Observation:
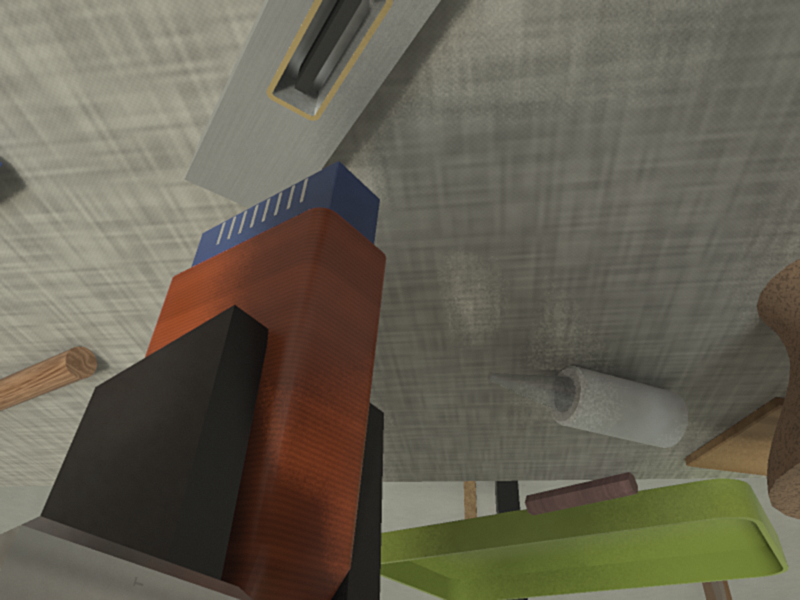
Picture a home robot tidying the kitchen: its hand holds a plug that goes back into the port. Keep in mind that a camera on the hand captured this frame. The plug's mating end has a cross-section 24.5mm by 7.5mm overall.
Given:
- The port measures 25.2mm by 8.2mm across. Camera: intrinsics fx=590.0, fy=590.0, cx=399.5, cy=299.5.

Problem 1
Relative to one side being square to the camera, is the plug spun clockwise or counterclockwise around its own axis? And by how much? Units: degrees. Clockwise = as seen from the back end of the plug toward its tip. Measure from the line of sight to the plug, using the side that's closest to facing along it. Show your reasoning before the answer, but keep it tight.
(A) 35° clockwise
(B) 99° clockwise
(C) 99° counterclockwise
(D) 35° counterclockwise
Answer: Across its tip, its midline runs from [264, 199] to [307, 232]
Square to the camera, that would run from [256, 208] to [315, 223]
So it's rolled about 35° clockwise
=> A
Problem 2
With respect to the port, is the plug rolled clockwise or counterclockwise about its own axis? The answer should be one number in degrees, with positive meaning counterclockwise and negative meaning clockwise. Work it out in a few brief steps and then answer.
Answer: Across its tip, its midline runs from [264, 199] to [307, 232]
Matched to the port, that would run from [258, 203] to [313, 228]
So it's rolled about 20° clockwise
=> -20
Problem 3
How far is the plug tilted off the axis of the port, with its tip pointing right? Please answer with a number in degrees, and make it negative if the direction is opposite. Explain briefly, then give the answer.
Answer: Tip at [286, 216]
10 mm back along its center line: [270, 282]
If it were straight, that would be at [273, 277]
The difference has a component of 1.3 px left
At about 8.86 px/mm, that's 1.3 / 8.86 = 0.1 mm
Its back end leans asin(0.1 / 10) = 1° that way, so its tip points right
=> +1
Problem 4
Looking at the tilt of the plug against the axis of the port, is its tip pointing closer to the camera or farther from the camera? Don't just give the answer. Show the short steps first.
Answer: If it were straight, the plug would be seen about 46° from end-on
It's seen about 52° from end-on
Its back end leans 52 - 46 = 6° farther from the camera, so its tip points closer to the camera
=> Closer
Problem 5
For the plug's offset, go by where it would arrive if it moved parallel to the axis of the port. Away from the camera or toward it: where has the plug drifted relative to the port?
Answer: Away from it
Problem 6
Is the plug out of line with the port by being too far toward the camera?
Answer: No
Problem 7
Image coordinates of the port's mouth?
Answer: [325, 50]
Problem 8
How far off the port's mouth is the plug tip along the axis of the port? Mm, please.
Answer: 37.3 mm
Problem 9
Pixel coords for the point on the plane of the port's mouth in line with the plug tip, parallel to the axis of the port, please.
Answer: [321, 55]
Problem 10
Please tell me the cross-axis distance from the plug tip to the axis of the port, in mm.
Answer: 1.2
